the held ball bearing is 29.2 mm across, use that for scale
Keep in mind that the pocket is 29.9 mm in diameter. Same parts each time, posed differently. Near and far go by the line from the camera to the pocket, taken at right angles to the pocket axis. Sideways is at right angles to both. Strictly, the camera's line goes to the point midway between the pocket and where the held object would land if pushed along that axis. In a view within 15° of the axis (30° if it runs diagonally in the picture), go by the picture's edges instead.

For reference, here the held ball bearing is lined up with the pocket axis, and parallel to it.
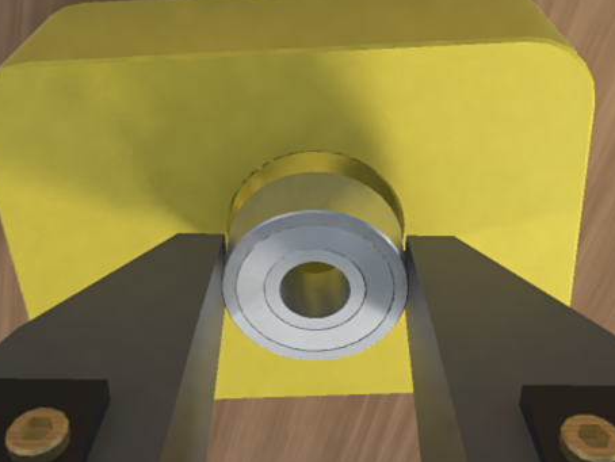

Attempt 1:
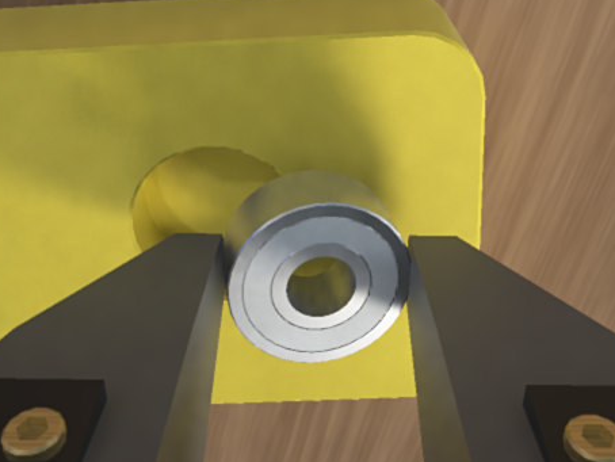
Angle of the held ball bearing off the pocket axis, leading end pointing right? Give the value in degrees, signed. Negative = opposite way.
-10.2

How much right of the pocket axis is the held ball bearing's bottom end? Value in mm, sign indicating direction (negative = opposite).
16

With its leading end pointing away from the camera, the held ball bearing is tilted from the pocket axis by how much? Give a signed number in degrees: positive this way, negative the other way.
1.8
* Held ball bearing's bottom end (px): (308, 248)
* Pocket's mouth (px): (217, 226)

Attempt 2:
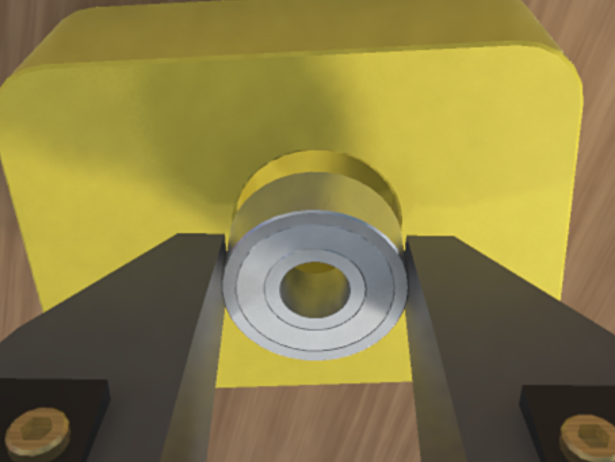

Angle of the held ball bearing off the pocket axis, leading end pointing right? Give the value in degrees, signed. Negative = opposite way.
0.0

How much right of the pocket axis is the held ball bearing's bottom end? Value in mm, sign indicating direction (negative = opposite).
0

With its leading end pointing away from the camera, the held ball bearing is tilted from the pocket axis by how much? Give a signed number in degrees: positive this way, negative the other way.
0.0
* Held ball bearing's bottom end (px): (315, 246)
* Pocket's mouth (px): (317, 223)

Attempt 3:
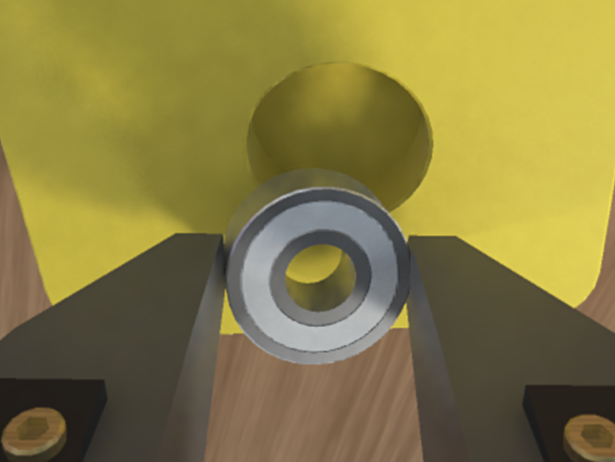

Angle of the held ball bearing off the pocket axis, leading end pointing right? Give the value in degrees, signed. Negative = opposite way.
-9.4

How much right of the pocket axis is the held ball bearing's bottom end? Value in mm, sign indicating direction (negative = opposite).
-5

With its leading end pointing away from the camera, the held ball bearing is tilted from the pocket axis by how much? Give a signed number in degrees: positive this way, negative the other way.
17.4
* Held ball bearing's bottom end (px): (309, 252)
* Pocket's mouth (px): (337, 148)

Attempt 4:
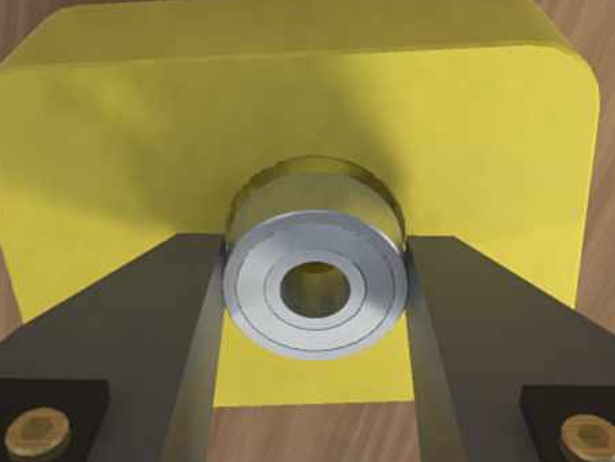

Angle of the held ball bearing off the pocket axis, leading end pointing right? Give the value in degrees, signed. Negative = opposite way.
-0.3

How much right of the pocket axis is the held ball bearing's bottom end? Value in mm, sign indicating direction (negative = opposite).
0

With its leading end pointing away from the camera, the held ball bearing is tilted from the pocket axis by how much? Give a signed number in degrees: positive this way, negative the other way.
0.1
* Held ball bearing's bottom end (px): (315, 247)
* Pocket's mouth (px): (315, 235)

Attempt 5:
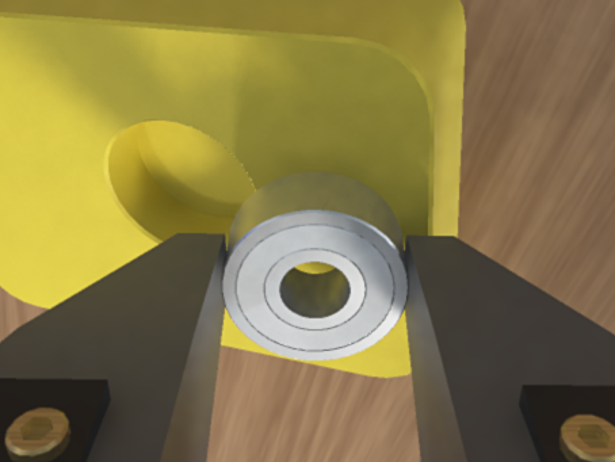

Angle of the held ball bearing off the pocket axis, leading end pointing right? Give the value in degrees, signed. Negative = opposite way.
-12.2

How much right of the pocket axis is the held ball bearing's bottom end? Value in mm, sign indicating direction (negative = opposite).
25

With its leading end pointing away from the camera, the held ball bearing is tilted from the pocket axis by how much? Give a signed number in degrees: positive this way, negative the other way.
14.4
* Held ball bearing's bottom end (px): (315, 246)
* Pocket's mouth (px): (179, 192)
